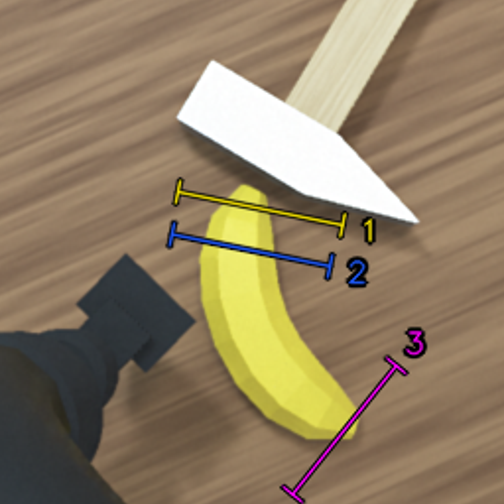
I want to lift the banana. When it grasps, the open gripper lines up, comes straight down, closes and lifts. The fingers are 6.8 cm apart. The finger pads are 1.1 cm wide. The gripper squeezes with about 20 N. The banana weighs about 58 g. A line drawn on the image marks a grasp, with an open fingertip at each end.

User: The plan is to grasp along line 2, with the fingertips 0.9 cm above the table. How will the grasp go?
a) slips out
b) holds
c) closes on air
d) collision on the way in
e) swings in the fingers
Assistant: b
